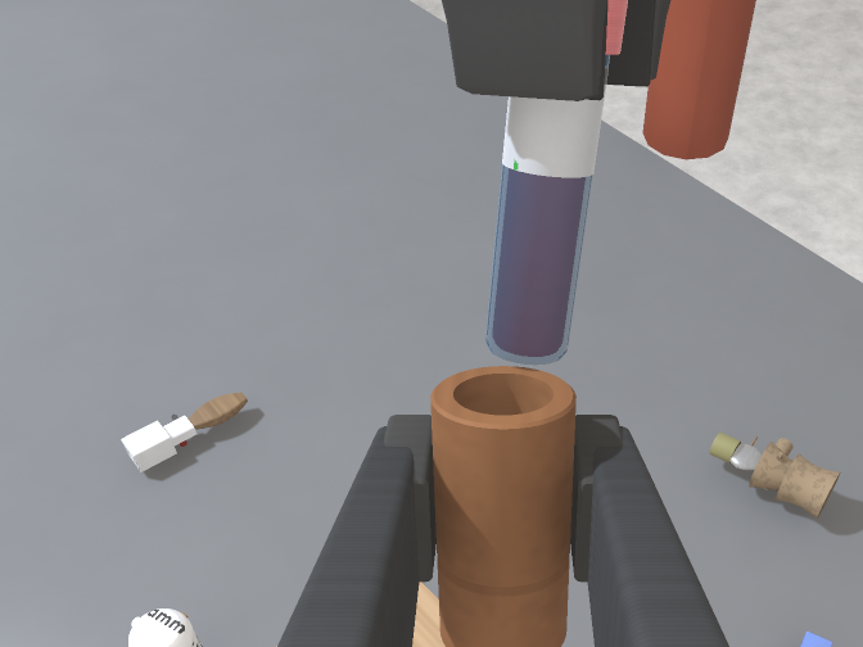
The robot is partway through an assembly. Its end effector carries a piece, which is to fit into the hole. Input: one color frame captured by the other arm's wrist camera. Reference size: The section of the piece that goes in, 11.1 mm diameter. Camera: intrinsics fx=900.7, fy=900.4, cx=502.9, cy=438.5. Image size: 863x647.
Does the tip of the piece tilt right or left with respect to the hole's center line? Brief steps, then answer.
Tip at (526, 350)
30 mm back along its center line: (554, 114)
If it were straight, that would be at (528, 112)
The difference has a component of 25.5 px right
At about 8.48 px/mm, that's 25.5 / 8.48 = 3.0 mm
Its rear end leans asin(3.0 / 30) = 6° that way, so its tip points left
So: left
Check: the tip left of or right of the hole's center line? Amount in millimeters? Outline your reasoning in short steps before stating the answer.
Tip at (526, 350), hole at (503, 393)
Gap along the axis ≈ 0.7 mm
Pushed straight in, it lands at (525, 354)
Its miss has a component of 22.2 px right
Scale that way ≈ 7.84 px/mm
Offset = 22.2 / 7.84 = 2.8 mm
So: right, 2.8 mm
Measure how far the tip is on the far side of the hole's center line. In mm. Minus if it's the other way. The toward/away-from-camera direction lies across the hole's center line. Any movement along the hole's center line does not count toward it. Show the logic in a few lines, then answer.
Tip at (526, 350), hole at (503, 393)
Gap along the axis ≈ 0.7 mm
Pushed straight in, it lands at (525, 354)
Its miss has a component of 38.6 px away from the camera
Scale that way ≈ 3.12 px/mm
Offset = 38.6 / 3.12 = 12.4 mm
So: +12.4
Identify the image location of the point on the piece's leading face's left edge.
(488, 346)
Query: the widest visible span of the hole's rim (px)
100 px
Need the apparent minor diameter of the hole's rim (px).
42 px
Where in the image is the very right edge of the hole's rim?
(553, 393)
